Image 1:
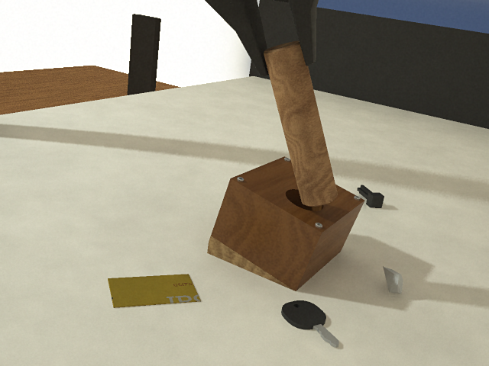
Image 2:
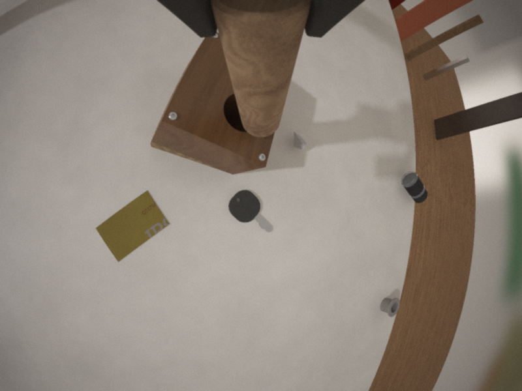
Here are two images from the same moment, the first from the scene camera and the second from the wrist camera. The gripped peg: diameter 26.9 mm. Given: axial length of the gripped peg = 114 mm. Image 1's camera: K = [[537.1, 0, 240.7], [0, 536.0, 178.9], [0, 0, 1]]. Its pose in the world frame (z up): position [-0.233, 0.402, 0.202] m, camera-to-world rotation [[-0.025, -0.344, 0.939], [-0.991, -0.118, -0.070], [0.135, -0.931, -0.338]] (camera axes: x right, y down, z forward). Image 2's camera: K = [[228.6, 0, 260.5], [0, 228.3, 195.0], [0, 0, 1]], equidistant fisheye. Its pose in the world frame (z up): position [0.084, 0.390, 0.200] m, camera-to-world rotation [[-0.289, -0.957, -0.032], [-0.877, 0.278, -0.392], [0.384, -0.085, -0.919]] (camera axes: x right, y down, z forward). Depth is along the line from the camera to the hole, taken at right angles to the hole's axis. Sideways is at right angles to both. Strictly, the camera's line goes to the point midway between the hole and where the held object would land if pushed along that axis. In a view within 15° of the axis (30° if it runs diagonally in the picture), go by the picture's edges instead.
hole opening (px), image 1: [304, 199]
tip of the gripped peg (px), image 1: [319, 199]
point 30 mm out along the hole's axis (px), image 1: [318, 165]
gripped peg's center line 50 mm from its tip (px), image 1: [304, 135]
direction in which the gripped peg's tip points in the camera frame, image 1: [0.27, 0.91, 0.31]
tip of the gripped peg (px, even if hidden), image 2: [261, 119]
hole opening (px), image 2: [242, 112]
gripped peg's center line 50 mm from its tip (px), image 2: [261, 87]
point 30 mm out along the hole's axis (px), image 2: [267, 96]
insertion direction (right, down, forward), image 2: [-0.55, 0.02, 0.83]
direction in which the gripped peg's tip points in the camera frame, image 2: [0.00, 0.00, 1.00]
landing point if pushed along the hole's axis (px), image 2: [254, 122]
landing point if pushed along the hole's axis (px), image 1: [315, 208]

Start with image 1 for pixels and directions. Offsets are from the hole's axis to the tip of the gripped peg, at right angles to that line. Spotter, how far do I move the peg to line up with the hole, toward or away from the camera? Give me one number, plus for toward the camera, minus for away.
-6 mm

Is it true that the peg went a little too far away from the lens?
No

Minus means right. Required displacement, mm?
10 mm

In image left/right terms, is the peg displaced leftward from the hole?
No

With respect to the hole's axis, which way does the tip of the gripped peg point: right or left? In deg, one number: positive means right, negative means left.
+33.6

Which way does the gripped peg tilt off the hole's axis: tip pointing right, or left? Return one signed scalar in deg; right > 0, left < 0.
+33.6

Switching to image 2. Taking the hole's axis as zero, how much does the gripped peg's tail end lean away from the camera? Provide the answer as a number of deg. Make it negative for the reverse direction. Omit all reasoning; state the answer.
-28.8

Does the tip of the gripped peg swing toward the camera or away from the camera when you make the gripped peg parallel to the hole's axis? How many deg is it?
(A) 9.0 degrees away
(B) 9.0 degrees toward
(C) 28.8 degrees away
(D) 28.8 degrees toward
D
